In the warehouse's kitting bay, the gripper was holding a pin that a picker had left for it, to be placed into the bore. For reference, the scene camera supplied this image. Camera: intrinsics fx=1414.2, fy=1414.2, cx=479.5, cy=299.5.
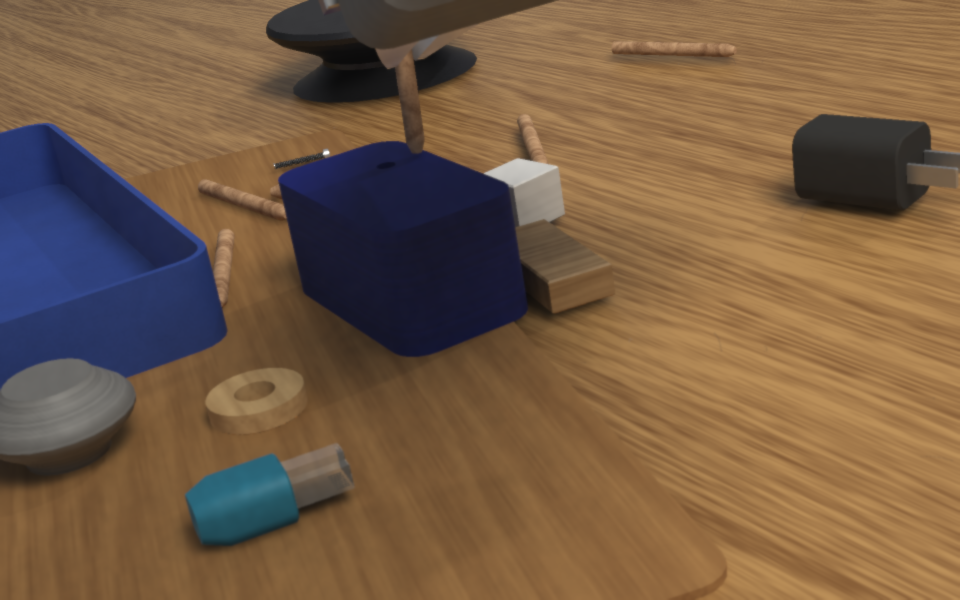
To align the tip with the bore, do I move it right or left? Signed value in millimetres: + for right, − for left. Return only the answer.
-10.5

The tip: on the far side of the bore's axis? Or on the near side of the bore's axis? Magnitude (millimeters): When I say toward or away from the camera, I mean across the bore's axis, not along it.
Far side, 3.3 mm

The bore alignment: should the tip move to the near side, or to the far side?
Near side

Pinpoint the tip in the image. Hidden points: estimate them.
(417, 152)

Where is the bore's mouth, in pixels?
(386, 165)

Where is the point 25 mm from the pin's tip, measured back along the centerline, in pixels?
(406, 76)

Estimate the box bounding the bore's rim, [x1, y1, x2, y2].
[376, 161, 395, 168]

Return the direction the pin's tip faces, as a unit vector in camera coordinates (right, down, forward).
[0.12, 0.91, 0.39]

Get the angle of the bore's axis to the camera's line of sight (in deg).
72 degrees

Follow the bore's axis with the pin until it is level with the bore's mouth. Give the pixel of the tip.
(417, 156)
